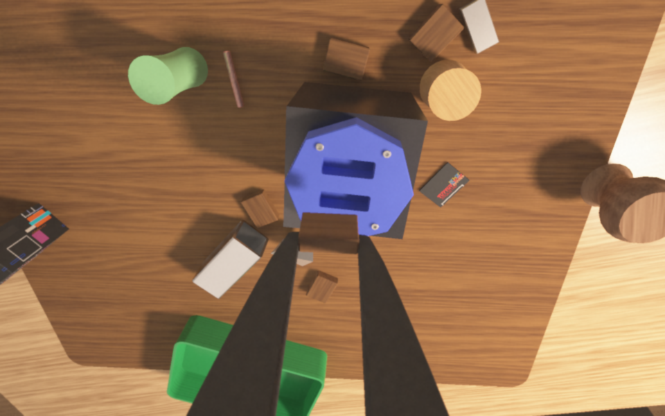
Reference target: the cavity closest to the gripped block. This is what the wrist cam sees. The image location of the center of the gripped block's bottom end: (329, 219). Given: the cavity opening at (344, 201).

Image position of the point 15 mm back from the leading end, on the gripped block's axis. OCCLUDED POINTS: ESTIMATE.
(328, 238)
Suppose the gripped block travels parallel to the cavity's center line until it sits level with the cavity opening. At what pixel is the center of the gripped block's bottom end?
(332, 197)
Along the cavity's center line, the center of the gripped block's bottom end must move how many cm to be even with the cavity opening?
2.52 cm
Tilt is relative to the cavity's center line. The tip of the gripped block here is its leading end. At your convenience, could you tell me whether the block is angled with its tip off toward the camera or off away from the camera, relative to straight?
Toward
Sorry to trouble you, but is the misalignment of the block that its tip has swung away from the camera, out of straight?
No
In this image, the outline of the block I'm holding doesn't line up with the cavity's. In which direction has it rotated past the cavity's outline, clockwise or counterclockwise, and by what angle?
Counterclockwise, 2°.
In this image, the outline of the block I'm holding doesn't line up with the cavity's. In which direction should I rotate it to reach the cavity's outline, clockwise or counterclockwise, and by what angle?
Clockwise, 2°.
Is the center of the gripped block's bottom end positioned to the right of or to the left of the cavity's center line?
Left
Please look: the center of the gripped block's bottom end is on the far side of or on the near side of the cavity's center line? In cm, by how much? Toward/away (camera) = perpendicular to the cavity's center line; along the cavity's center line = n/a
Near side, 0.21 cm
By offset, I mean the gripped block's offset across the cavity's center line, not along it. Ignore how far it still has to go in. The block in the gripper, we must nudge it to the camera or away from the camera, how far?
Away from the camera, 2.1 mm.
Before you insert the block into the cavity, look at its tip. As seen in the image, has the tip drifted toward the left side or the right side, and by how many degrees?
The left side, 3 degrees
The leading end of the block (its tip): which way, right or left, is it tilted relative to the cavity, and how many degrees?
Left, 3°
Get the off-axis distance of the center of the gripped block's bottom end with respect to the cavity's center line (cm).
0.72 cm
